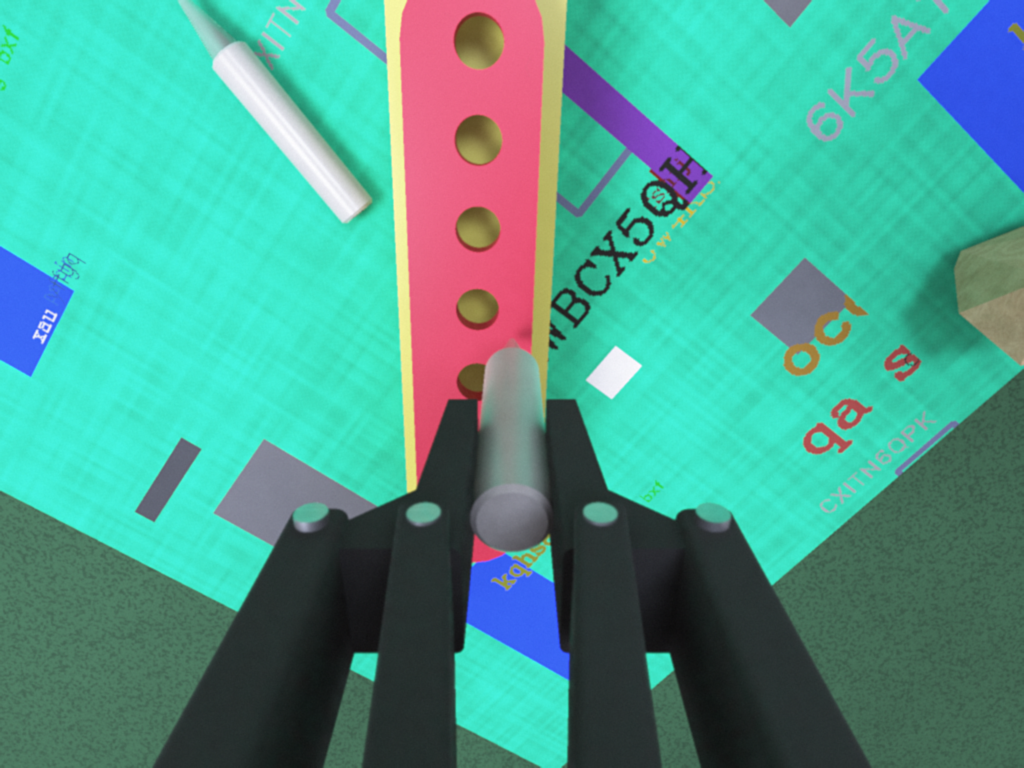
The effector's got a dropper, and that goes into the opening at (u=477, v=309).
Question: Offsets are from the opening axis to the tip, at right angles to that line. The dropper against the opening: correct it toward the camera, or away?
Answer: toward the camera
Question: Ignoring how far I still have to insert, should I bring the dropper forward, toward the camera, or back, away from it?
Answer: I should bring it forward.
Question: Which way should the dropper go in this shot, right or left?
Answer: It should go left.
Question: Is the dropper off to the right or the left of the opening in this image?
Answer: The right
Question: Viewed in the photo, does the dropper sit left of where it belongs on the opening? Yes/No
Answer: No
